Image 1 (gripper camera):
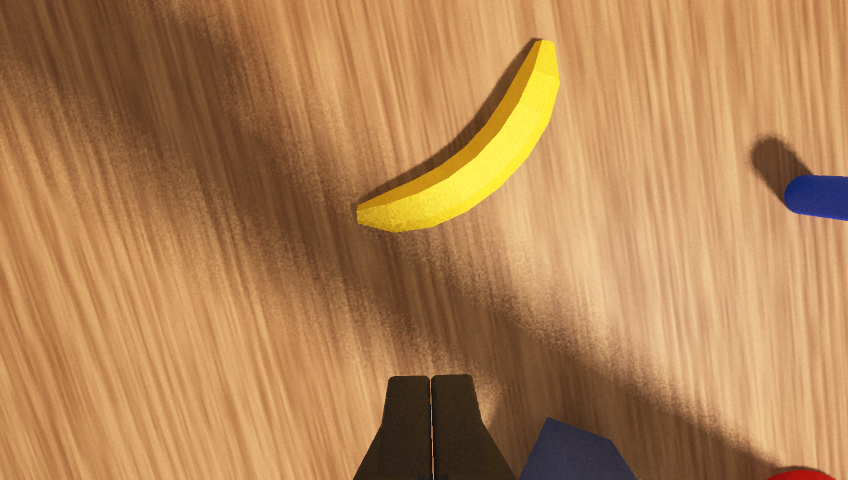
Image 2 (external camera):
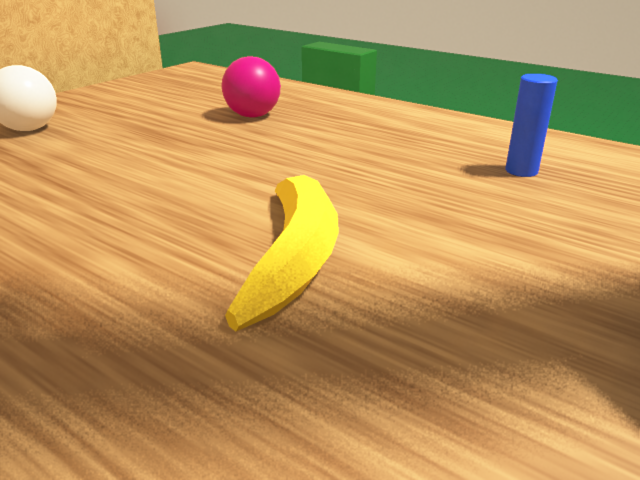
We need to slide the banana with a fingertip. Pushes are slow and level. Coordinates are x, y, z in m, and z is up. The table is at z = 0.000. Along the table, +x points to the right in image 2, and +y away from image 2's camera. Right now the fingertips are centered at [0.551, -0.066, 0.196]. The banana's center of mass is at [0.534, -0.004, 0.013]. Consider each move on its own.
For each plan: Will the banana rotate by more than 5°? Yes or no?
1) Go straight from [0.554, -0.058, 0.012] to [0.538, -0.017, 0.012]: Yes
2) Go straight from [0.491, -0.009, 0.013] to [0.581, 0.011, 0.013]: Yes
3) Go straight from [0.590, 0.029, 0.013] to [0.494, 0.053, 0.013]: Yes
